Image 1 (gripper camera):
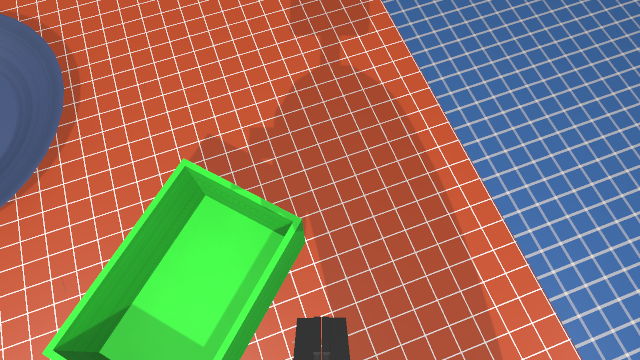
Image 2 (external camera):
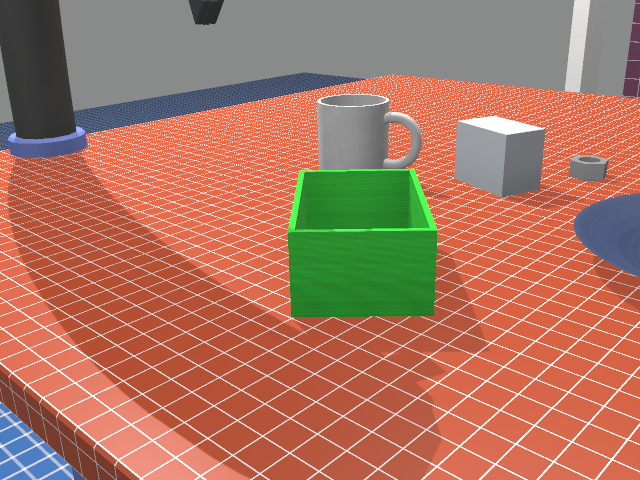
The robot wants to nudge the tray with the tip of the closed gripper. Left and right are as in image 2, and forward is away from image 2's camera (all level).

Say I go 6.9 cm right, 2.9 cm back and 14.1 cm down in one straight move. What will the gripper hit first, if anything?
The tray
